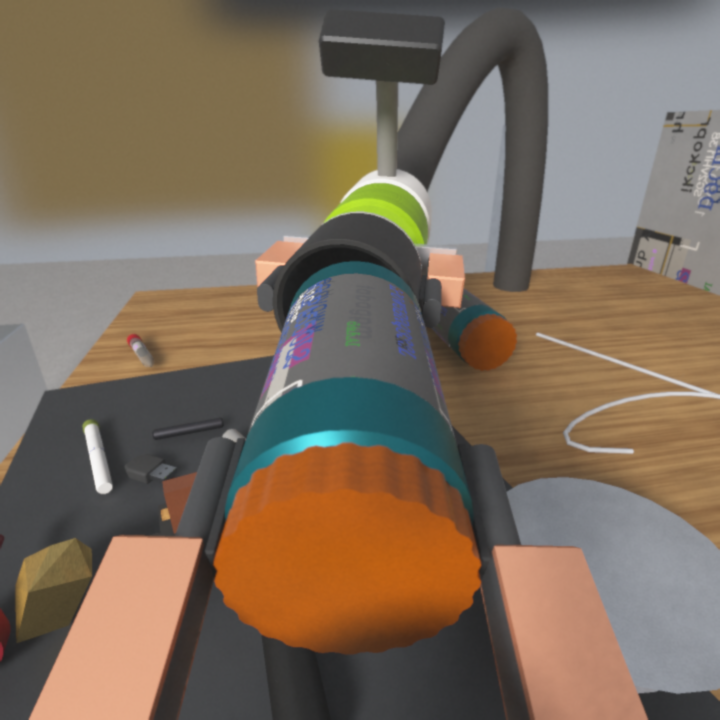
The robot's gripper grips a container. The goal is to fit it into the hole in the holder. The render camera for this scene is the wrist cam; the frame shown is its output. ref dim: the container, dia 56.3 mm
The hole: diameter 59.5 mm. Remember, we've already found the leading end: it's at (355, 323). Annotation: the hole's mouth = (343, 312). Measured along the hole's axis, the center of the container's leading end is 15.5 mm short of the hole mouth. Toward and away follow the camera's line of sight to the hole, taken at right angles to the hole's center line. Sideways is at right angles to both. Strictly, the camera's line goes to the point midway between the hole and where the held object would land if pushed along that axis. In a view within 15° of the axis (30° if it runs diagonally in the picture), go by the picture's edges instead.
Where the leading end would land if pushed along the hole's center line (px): (361, 309)

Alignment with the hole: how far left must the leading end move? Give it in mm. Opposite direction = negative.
+6.9

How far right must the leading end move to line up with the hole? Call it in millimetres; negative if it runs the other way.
-6.9
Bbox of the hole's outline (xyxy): [281, 248, 407, 367]
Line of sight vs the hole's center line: 27 degrees
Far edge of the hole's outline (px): (322, 361)
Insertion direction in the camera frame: [0.16, -0.50, 0.85]
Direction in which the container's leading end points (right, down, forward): [0.00, -0.51, 0.86]

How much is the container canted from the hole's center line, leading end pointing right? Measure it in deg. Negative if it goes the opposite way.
-8

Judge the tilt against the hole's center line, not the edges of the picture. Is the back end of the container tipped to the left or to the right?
right
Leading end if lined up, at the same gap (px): (336, 326)
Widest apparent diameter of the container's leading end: 122 px
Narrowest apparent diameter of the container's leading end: 110 px

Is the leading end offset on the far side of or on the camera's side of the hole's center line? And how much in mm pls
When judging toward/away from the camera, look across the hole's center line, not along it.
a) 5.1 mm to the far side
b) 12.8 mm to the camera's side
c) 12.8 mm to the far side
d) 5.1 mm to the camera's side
d

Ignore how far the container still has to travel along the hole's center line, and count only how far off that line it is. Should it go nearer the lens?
No
